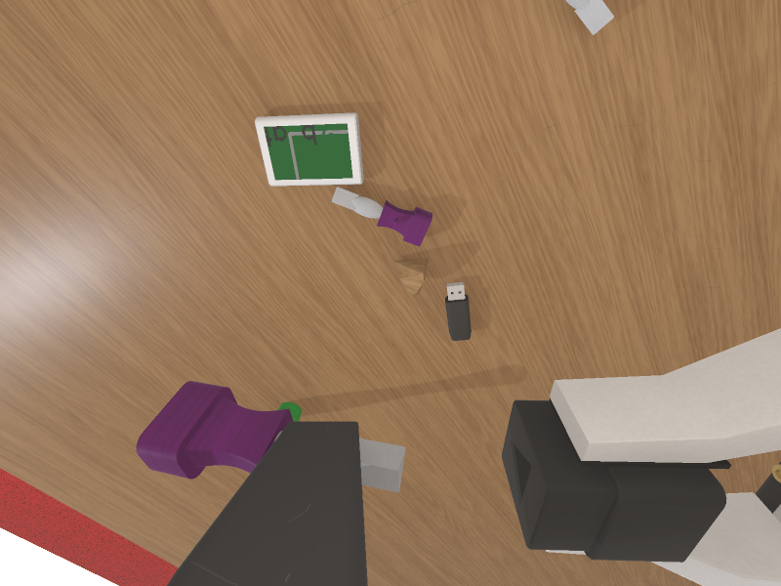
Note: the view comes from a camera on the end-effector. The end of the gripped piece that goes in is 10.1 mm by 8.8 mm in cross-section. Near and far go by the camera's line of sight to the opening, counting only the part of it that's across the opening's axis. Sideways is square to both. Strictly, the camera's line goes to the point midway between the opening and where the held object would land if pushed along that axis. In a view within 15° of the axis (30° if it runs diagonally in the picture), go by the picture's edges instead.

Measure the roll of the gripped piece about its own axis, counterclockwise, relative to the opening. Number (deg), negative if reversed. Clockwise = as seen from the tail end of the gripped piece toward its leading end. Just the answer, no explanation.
-8
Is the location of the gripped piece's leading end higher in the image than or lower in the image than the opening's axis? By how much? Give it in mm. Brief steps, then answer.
Leading end at (401, 469), opening at (520, 469)
Gap along the axis ≈ 27.2 mm
Pushed straight in, it lands at (518, 472)
Its miss has a component of 2.6 px toward the bottom of the picture
Scale that way ≈ 4.87 px/mm
Offset = 2.6 / 4.87 = 0.5 mm
So: lower, 0.5 mm
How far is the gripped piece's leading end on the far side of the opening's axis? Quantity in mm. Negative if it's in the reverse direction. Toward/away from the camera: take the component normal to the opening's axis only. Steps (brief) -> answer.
Leading end at (401, 469), opening at (520, 469)
Gap along the axis ≈ 27.2 mm
Pushed straight in, it lands at (518, 472)
Its miss has a component of 1.8 px to the far side
Scale that way ≈ 1.32 px/mm
Offset = 1.8 / 1.32 = 1.4 mm
So: 1.4
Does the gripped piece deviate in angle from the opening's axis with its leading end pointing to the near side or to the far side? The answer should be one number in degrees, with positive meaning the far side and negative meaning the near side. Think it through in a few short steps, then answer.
If it were straight, the gripped piece would be seen about 89° from end-on
It's seen about 97° from end-on
Its tail end leans 97 - 89 = 8° to the far side, so its leading end points to the near side
So: -8
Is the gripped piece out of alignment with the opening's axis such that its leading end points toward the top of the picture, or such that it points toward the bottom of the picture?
down
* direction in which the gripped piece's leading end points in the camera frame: [0.97, 0.10, -0.21]
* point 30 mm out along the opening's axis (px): (389, 467)
